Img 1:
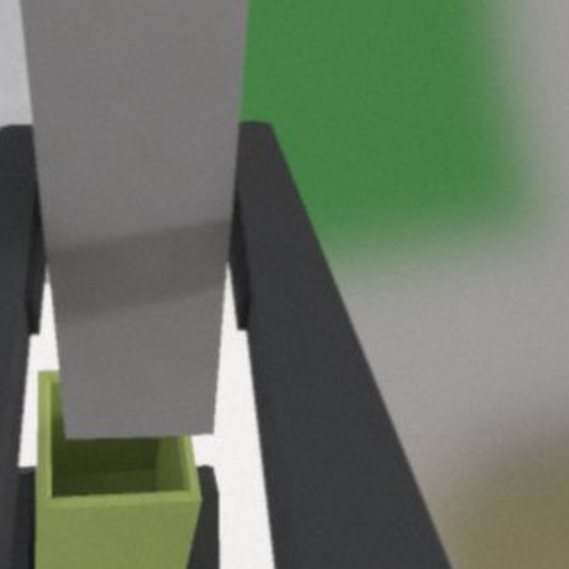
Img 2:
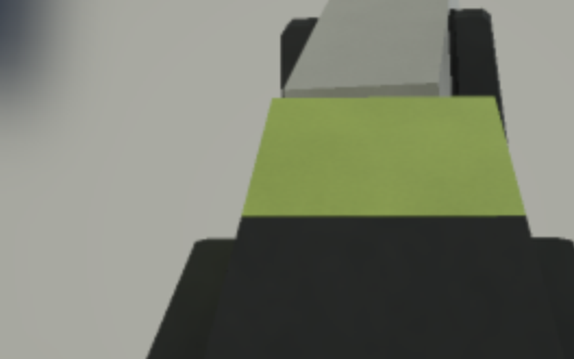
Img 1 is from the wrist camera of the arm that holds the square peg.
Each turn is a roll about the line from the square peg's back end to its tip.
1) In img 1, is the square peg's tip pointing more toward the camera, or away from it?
away
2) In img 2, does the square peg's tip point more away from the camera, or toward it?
toward
